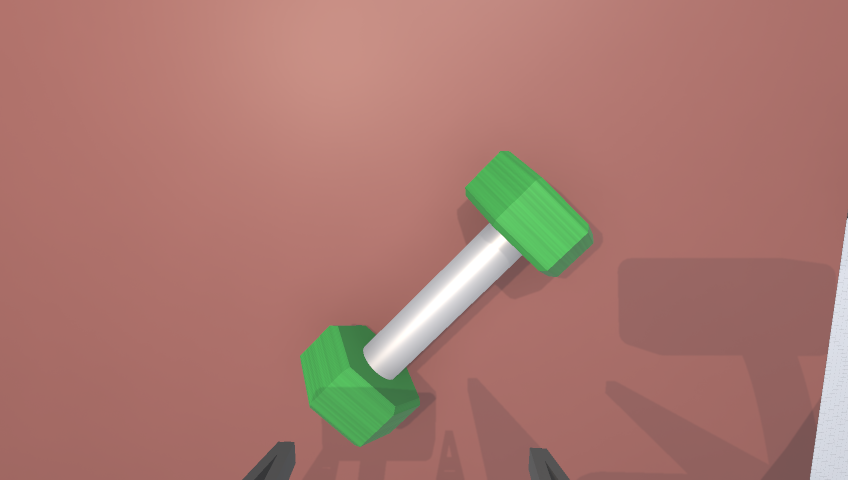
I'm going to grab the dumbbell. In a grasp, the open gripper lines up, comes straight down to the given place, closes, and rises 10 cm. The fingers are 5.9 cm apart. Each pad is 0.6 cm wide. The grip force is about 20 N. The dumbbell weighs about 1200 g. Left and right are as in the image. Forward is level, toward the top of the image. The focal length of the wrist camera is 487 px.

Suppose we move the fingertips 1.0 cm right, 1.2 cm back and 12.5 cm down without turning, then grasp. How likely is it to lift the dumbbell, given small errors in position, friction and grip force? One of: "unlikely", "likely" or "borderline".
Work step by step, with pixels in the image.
Open fingertips: (386, 316) and (502, 318)
Their height above the table: 4.7 cm
Way in: clear.
Between the pads: nothing. They close 0.5 cm short of it.
Answer: unlikely
